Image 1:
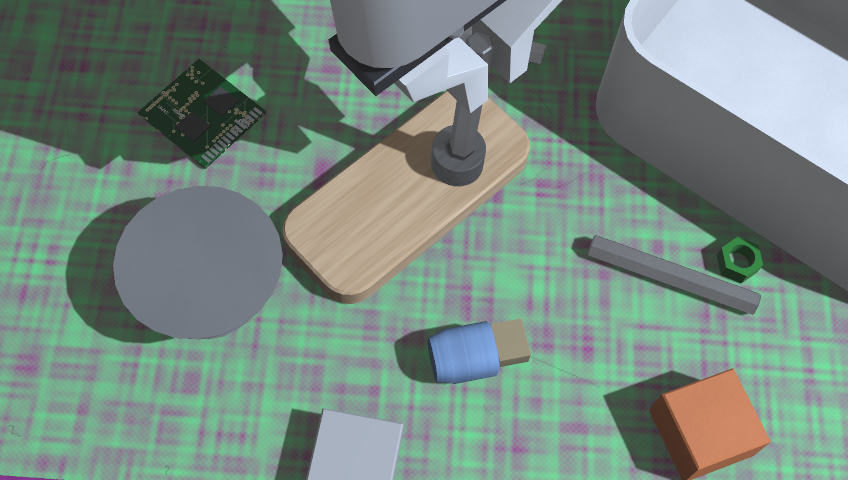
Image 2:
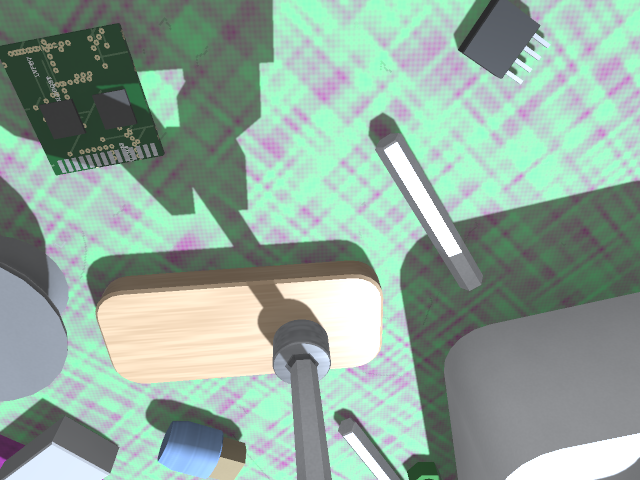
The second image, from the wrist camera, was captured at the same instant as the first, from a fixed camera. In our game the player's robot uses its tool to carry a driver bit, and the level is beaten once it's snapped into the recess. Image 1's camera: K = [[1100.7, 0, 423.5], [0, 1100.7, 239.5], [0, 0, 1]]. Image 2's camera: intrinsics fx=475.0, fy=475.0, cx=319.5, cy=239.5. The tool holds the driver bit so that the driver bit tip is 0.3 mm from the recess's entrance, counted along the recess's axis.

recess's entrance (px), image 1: (459, 147)
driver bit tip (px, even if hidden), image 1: (461, 147)
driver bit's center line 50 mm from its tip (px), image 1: (477, 59)
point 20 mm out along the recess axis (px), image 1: (463, 116)
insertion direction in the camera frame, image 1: [-0.04, 0.42, 0.91]
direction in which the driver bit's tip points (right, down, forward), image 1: [-0.06, 0.44, 0.89]
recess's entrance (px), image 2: (301, 365)
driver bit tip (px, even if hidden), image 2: (303, 367)
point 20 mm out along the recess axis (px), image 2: (304, 417)
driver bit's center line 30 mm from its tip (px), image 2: (311, 451)
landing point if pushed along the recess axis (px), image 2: (303, 366)
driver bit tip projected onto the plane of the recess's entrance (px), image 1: (461, 147)
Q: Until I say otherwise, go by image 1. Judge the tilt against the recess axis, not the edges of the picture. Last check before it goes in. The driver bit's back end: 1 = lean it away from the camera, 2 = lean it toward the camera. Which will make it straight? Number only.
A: 2
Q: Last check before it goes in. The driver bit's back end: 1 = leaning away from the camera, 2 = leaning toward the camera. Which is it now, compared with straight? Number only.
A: 1
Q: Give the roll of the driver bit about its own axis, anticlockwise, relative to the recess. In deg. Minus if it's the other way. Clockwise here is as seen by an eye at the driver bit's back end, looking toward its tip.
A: -2
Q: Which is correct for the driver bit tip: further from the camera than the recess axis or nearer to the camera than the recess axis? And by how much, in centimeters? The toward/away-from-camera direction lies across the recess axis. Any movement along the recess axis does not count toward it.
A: 0.0 cm
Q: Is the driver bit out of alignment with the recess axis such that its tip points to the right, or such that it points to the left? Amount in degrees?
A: left, 1°
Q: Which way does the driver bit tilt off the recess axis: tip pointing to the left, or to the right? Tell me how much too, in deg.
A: left, 1°
